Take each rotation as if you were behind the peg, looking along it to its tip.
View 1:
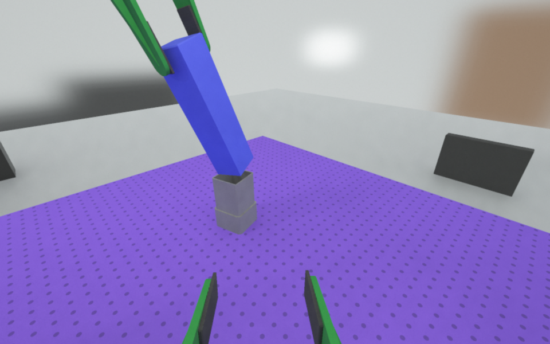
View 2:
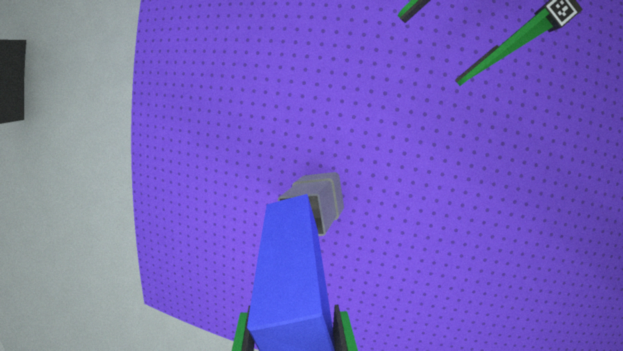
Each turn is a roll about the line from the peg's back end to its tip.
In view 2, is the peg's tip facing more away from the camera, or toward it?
away

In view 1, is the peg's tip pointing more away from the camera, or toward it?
away

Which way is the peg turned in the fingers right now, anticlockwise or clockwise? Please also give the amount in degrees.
anticlockwise, 15 deg
